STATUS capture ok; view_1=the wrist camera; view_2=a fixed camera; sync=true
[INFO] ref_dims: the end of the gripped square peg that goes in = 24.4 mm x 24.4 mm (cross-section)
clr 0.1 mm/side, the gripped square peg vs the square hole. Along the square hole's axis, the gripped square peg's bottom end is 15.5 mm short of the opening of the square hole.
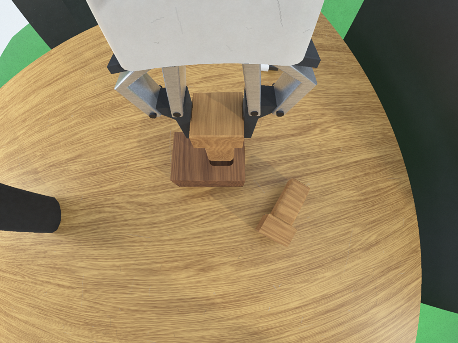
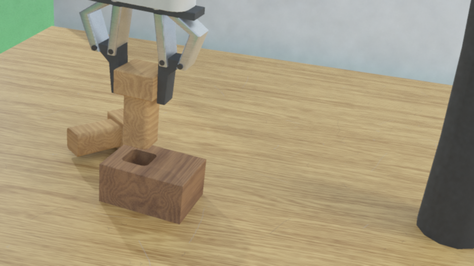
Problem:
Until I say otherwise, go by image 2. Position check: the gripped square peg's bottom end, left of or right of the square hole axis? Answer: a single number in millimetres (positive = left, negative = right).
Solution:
0.0
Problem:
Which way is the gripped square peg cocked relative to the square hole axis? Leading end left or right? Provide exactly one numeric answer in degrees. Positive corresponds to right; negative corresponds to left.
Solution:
0
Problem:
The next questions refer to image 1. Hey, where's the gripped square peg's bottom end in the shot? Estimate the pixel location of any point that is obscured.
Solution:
(220, 149)
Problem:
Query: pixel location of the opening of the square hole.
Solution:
(221, 154)
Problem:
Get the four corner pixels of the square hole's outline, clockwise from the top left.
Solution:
(209, 143), (233, 143), (233, 165), (209, 165)
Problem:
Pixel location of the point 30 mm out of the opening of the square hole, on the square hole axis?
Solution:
(220, 143)
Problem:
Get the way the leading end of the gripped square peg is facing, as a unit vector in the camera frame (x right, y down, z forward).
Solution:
[0.00, 0.24, 0.97]
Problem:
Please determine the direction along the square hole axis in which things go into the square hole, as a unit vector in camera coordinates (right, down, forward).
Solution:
[0.00, 0.24, 0.97]
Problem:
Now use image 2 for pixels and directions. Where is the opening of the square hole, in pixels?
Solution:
(139, 157)
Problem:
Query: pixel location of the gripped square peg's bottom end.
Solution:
(140, 141)
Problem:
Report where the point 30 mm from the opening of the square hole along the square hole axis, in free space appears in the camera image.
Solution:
(140, 126)
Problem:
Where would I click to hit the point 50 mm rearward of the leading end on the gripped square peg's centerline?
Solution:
(142, 87)
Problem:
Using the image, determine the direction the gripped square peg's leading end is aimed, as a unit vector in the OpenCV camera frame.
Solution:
[-0.11, 0.90, 0.42]
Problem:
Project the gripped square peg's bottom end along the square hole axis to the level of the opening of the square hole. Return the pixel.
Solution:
(139, 157)
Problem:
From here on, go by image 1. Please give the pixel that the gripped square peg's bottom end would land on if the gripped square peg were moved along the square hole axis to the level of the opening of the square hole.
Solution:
(221, 154)
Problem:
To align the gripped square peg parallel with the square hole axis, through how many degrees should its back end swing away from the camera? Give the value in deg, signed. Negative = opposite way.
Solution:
0
